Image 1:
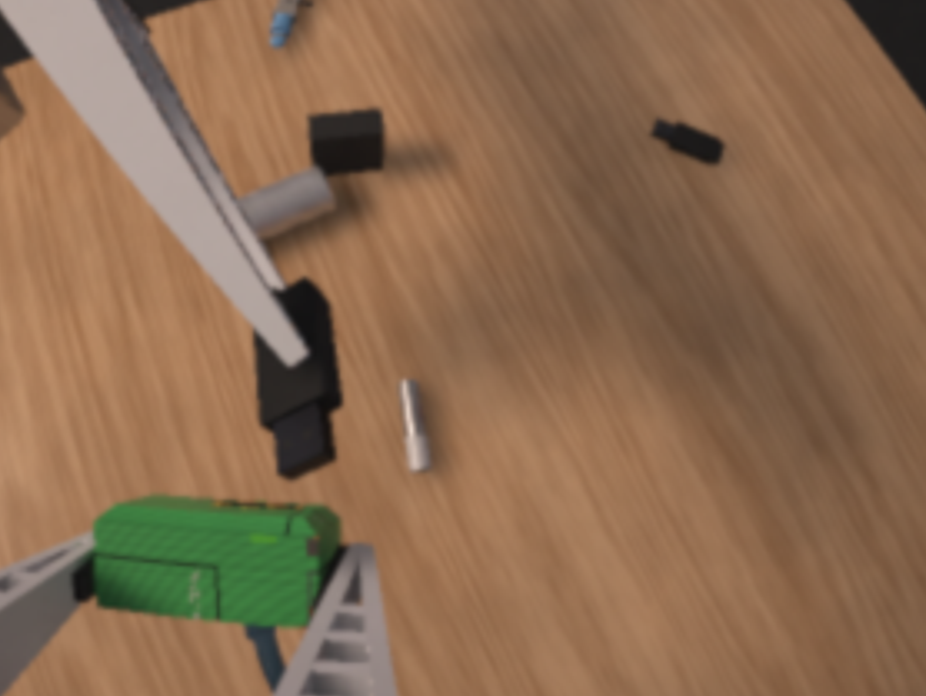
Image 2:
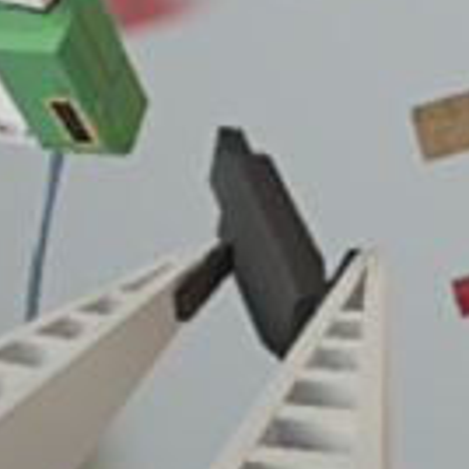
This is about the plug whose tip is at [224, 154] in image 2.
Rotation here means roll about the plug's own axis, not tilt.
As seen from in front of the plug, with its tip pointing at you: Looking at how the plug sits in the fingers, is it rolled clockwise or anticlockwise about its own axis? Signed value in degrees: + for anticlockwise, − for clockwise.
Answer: 22

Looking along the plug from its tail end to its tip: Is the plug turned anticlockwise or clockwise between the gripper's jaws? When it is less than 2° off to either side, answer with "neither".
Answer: clockwise

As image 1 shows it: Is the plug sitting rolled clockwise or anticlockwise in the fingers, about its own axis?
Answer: anticlockwise
